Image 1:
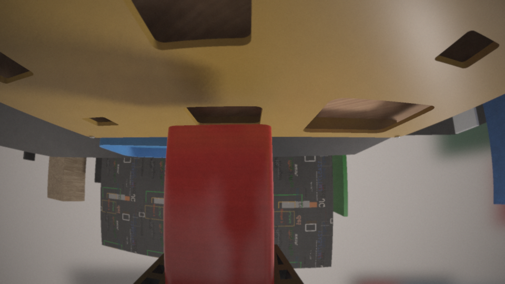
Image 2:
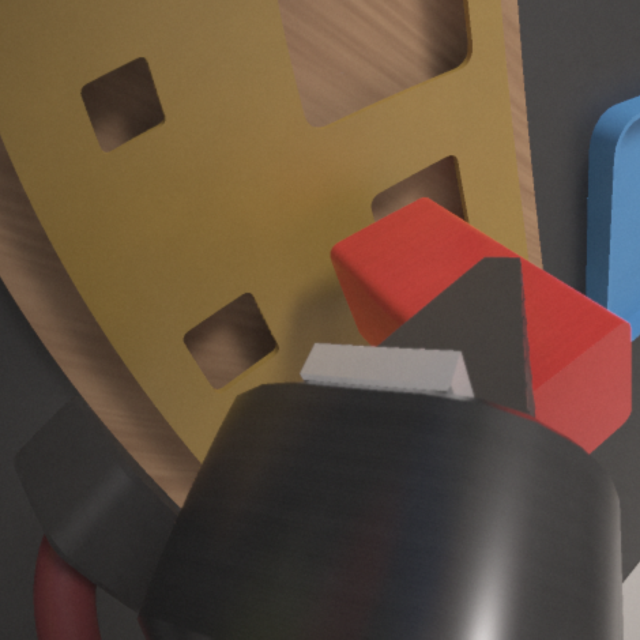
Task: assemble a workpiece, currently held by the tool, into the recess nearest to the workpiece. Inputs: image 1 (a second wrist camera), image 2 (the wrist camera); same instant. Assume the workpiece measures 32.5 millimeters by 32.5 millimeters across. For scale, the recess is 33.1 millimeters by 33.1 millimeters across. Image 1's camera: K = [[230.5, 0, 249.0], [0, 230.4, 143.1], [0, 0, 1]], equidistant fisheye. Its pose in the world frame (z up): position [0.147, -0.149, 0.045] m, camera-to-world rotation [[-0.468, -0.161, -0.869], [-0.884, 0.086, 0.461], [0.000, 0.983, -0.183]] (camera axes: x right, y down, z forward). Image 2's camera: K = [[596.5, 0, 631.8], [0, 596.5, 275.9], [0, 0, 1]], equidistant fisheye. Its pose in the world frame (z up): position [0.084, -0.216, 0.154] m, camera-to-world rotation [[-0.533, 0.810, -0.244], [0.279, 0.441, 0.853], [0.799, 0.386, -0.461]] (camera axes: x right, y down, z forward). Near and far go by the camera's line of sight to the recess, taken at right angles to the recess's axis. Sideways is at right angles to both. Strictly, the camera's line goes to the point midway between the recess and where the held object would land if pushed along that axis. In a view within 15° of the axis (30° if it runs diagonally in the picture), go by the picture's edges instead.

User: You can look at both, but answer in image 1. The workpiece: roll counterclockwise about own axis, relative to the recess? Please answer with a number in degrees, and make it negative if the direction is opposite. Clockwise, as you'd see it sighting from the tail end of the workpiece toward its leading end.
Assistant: 0
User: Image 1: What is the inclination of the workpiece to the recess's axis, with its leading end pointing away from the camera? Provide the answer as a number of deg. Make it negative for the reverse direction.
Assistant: +4
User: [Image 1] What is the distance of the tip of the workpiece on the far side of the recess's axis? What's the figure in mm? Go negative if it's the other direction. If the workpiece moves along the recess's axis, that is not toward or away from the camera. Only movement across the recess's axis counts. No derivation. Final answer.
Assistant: -22
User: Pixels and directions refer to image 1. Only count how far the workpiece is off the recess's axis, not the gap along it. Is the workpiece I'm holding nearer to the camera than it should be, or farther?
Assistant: It's nearer than it should be.
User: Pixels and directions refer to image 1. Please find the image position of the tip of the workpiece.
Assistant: [223, 139]
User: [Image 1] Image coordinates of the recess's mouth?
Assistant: [225, 118]
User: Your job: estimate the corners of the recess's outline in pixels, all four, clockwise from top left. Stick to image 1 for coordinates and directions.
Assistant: [181, 107], [262, 106], [259, 127], [198, 127]
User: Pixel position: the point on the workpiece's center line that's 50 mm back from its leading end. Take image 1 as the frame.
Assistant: [223, 278]
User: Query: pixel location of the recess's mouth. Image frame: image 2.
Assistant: [424, 220]
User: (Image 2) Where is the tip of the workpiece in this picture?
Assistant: [394, 268]
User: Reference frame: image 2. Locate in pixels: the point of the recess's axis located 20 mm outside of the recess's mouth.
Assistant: [464, 242]
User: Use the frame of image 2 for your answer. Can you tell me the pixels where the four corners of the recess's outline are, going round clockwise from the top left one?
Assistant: [368, 199], [456, 151], [472, 237], [395, 288]
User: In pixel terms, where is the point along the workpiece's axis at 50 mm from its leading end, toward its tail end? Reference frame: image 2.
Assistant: [506, 360]
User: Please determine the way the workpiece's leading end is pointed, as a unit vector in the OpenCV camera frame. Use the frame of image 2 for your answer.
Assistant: [-0.75, -0.42, 0.51]
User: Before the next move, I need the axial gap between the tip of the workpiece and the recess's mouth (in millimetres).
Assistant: 15 mm
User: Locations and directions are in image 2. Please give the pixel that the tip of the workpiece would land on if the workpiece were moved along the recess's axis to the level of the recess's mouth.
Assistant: [367, 249]
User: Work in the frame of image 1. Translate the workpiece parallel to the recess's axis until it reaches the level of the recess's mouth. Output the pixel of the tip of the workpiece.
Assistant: [224, 101]
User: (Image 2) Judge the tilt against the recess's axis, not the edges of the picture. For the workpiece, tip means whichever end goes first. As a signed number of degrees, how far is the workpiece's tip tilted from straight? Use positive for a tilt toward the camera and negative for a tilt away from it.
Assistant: -3°
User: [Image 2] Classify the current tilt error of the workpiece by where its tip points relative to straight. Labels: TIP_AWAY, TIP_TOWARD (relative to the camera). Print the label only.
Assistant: TIP_AWAY
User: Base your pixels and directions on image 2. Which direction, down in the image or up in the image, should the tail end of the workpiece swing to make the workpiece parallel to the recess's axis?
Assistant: Up
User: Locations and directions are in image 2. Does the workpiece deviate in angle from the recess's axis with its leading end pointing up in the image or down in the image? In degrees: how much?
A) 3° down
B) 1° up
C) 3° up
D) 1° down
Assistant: C
